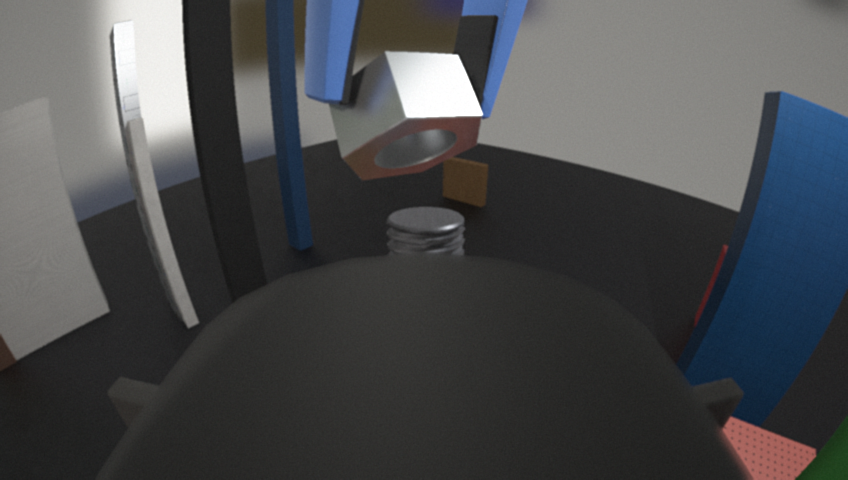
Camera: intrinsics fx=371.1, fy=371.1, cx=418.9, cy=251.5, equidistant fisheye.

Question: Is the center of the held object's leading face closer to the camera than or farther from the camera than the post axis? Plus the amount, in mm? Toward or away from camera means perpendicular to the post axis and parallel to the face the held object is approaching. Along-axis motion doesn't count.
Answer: 0.8 mm farther
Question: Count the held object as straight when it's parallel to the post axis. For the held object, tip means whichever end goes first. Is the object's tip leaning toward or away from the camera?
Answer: It's leaning toward the camera.
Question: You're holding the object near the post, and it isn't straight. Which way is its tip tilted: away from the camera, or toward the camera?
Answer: toward
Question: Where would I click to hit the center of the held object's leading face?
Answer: (416, 150)
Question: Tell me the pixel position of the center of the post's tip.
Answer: (425, 216)
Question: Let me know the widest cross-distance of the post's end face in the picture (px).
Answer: 73
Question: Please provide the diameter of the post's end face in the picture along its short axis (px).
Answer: 21
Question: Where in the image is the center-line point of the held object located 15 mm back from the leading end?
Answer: (402, 106)
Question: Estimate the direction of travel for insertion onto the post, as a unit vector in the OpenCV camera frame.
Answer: [0.01, 0.93, 0.38]
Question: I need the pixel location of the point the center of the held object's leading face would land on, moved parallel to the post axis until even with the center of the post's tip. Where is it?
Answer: (416, 215)
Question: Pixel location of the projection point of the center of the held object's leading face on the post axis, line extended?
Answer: (425, 150)
